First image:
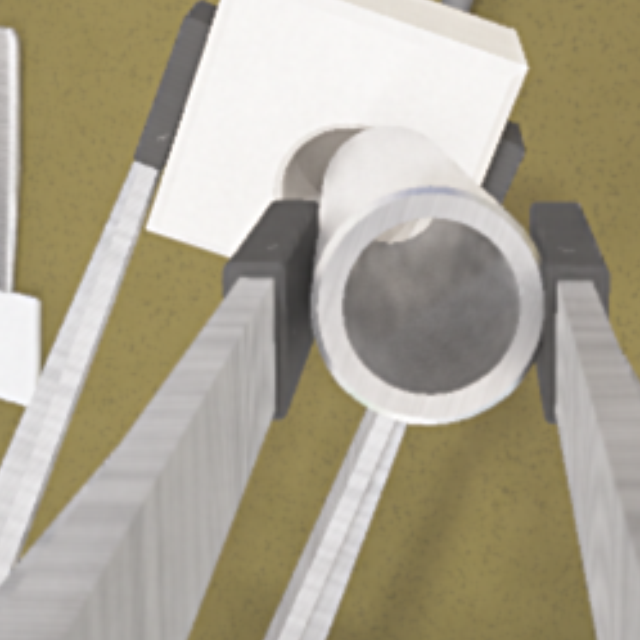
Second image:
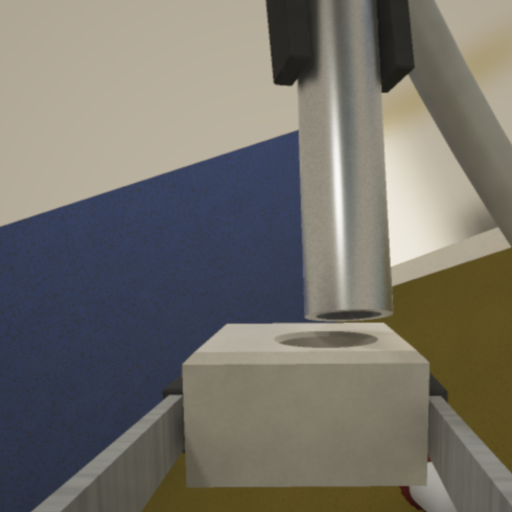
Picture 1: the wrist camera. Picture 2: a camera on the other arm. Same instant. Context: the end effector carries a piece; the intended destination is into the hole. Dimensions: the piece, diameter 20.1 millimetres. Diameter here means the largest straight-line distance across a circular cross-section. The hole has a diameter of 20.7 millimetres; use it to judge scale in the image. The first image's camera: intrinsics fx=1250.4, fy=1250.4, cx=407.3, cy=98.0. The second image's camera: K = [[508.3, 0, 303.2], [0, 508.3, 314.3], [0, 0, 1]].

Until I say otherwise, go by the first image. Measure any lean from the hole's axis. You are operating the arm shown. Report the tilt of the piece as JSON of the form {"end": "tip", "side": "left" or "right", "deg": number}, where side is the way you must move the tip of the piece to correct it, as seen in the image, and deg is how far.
{"end": "tip", "side": "right", "deg": 2}

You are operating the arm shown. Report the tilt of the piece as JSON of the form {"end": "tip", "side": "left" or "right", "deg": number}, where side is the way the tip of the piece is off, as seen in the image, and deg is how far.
{"end": "tip", "side": "left", "deg": 2}

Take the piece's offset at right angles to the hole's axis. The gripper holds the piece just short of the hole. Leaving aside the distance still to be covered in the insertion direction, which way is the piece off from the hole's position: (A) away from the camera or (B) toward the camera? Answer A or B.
B

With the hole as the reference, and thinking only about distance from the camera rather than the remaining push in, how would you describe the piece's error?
Closer to the camera than the target

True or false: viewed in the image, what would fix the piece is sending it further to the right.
False

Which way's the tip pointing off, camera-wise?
Away from the camera.
